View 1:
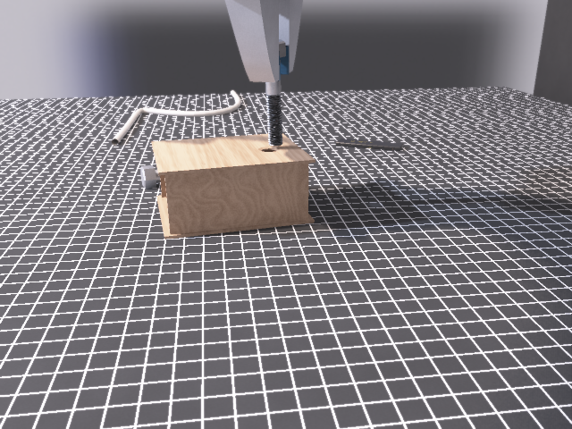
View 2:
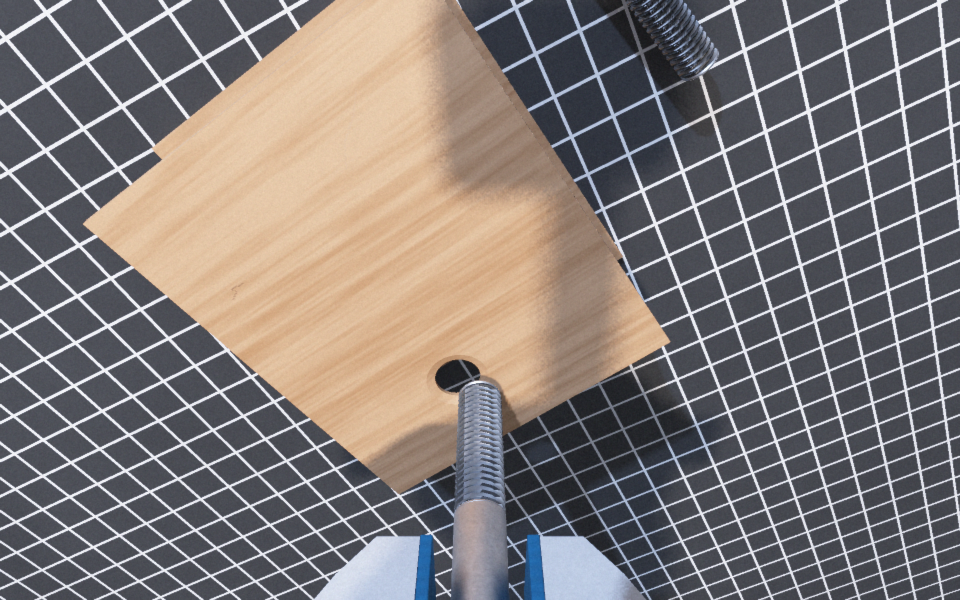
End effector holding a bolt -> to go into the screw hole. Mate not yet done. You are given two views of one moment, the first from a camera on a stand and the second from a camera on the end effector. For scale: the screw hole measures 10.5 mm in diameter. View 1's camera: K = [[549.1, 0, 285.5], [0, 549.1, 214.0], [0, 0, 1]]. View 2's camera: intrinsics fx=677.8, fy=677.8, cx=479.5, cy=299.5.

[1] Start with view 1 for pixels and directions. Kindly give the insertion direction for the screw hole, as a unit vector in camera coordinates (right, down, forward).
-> [0.00, 0.93, 0.36]

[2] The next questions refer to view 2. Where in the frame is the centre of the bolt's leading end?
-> (480, 395)

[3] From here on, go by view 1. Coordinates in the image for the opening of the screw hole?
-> (269, 149)

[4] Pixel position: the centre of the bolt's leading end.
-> (275, 144)

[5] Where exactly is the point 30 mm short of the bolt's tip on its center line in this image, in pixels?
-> (273, 99)

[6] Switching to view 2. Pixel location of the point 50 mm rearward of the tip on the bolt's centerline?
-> (480, 593)

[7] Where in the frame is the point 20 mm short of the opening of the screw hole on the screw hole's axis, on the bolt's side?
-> (464, 442)

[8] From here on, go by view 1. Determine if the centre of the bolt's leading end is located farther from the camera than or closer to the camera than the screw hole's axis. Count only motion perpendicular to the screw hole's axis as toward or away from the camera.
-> Farther

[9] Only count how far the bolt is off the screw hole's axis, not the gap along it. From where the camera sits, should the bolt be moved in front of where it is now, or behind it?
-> in front

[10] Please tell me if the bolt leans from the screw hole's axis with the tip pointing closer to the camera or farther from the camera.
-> Farther

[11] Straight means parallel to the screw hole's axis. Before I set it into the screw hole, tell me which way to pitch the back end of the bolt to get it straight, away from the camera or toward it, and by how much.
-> Away from the camera by 5°

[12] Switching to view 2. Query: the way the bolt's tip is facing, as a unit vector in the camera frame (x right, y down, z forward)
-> [0.00, -0.54, 0.84]

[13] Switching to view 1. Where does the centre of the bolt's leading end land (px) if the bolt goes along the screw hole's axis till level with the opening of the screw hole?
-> (275, 147)

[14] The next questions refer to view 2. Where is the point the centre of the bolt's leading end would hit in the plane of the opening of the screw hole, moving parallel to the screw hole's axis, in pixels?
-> (479, 388)

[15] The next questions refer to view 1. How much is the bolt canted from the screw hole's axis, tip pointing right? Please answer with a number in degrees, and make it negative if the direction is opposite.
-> 2

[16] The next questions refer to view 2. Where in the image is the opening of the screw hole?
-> (458, 380)

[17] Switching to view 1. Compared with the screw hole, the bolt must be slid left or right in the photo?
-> Left

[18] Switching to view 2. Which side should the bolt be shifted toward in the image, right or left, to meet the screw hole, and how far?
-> Left, 4.5 mm

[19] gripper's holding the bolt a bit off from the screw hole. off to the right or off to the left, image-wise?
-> to the right

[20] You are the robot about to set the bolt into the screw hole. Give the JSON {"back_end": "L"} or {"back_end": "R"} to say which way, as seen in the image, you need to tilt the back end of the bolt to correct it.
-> {"back_end": "R"}

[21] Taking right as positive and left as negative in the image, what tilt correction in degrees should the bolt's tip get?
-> -5°
